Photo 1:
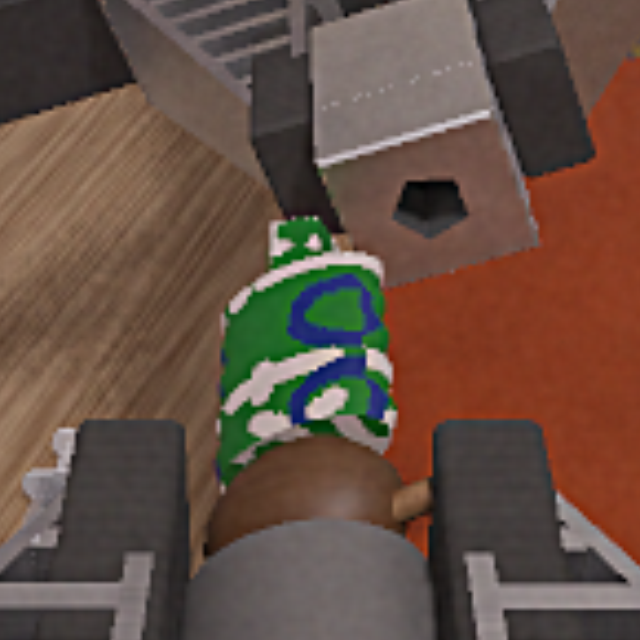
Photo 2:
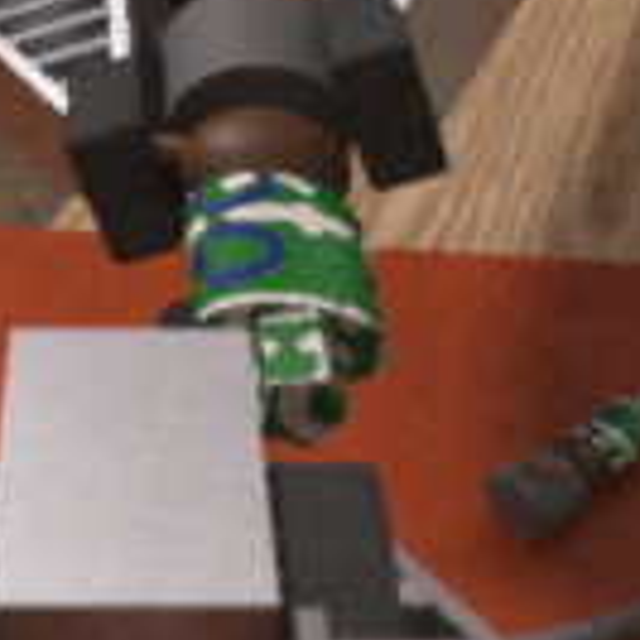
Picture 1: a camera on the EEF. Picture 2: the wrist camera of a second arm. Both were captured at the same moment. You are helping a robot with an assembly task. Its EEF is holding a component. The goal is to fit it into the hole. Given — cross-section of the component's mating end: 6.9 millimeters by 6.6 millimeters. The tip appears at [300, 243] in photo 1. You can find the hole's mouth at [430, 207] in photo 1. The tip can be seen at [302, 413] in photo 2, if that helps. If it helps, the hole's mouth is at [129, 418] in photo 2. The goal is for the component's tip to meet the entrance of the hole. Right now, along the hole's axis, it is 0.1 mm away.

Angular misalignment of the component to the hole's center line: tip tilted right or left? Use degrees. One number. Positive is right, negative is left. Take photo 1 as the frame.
0
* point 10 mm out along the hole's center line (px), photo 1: [441, 280]
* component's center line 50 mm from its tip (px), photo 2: [251, 71]
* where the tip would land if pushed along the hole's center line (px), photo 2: [302, 414]
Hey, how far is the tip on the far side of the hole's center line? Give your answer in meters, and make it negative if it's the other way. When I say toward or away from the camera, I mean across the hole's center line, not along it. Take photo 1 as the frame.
0.0029
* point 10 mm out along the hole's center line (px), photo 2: [129, 328]
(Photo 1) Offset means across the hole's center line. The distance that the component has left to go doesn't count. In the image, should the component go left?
No
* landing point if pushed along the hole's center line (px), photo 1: [300, 242]
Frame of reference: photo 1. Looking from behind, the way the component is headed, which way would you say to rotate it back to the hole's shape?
Clockwise.
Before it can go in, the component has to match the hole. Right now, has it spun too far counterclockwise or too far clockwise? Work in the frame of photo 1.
counterclockwise
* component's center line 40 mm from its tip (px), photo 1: [307, 631]
